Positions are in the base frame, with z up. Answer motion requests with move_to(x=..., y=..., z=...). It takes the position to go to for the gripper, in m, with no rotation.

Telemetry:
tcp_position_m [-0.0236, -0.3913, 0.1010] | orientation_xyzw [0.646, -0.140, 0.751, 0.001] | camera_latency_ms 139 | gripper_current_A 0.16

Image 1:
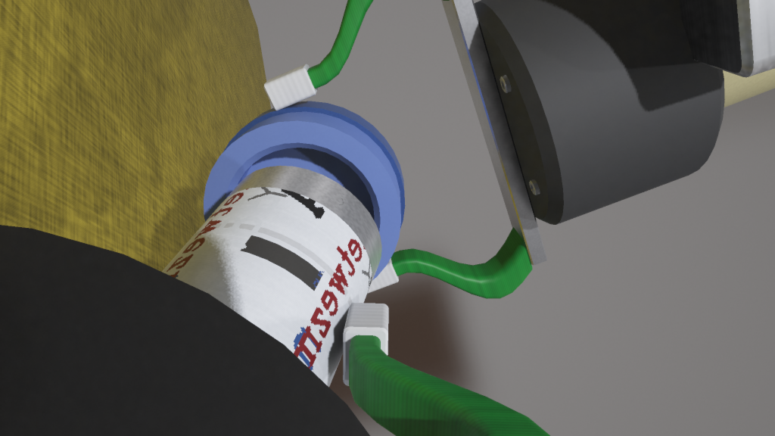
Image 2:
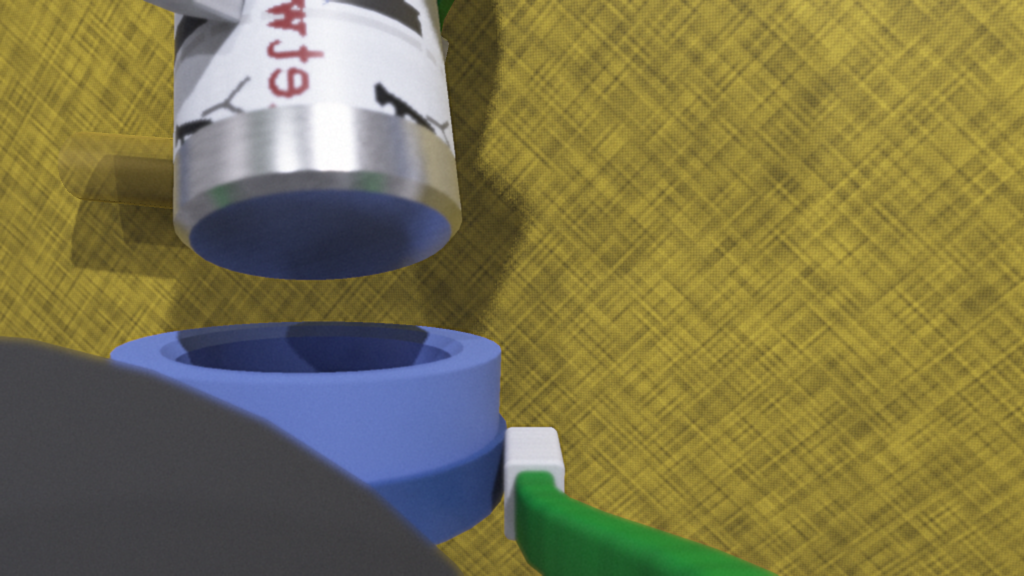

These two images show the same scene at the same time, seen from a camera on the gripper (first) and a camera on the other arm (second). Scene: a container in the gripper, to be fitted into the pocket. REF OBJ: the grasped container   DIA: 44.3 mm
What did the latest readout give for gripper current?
0.16 A
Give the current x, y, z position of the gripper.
[-0.0236, -0.3913, 0.1010]
